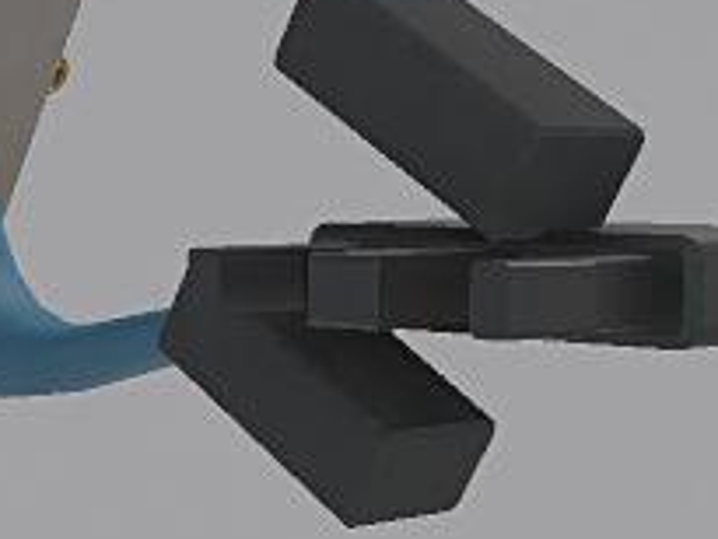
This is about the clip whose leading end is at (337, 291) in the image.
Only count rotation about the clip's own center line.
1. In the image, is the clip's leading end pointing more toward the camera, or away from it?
Toward

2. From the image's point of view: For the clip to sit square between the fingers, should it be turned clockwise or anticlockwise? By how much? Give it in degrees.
30 degrees clockwise

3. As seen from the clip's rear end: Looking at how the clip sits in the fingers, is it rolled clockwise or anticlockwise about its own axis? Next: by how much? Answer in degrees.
30 degrees clockwise
